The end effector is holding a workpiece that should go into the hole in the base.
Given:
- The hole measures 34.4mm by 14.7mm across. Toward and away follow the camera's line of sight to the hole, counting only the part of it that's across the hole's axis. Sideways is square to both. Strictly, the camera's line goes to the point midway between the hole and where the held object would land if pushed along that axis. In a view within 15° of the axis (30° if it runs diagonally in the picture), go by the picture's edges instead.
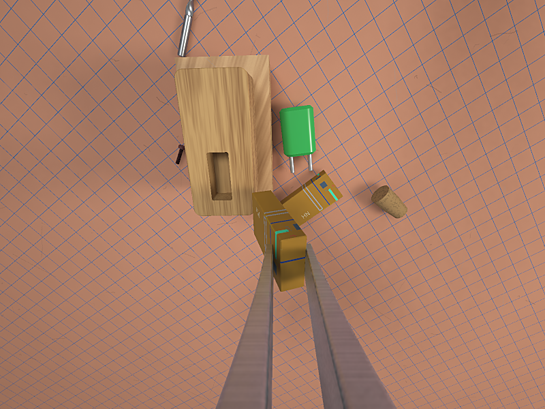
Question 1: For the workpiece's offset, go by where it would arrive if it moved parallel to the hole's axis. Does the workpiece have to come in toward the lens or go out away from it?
in

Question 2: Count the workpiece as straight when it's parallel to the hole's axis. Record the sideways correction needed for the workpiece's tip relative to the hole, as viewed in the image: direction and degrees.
Right, 18°

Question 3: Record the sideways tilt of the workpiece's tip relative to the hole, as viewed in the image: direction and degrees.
Left, 18°

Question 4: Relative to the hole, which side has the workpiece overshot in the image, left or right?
Right
